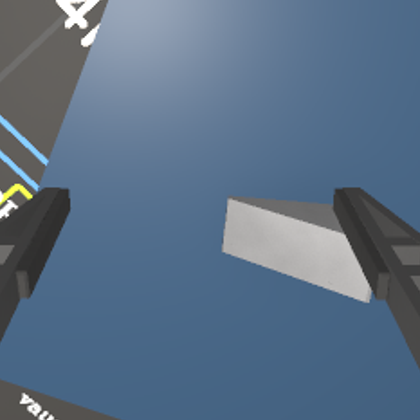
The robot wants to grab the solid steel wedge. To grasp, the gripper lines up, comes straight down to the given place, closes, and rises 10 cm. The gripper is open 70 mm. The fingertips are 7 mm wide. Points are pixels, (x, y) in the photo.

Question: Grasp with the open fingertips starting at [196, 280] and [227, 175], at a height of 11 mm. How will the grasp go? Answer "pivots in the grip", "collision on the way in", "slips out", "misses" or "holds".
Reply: misses
